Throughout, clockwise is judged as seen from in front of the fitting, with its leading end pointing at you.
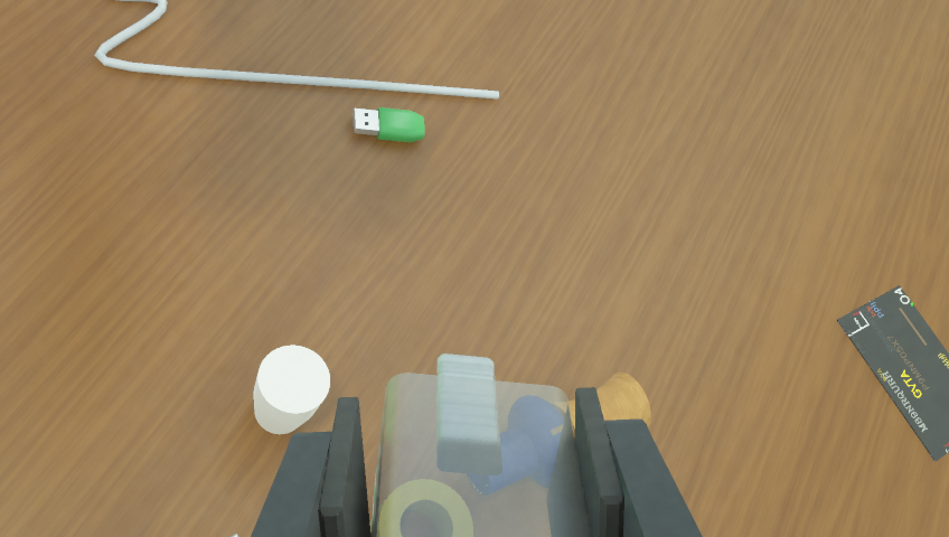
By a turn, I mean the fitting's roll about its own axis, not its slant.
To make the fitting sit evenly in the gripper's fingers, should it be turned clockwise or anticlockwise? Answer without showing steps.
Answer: Clockwise
